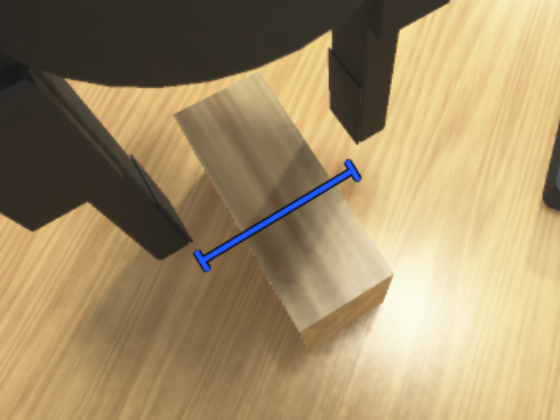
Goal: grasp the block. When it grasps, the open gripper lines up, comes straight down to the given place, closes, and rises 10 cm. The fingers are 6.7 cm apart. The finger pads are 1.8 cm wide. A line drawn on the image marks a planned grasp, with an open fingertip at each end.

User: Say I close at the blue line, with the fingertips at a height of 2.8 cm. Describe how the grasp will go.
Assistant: It's held firmly, and lifts cleanly.
